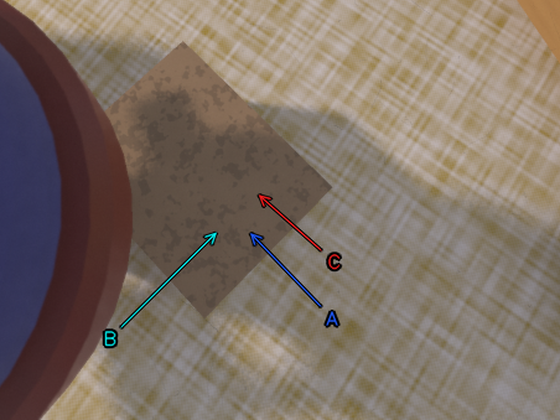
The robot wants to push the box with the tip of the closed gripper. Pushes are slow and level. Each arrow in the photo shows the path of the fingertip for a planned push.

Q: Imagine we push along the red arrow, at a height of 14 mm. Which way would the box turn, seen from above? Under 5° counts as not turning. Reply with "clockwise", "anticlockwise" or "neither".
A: anticlockwise
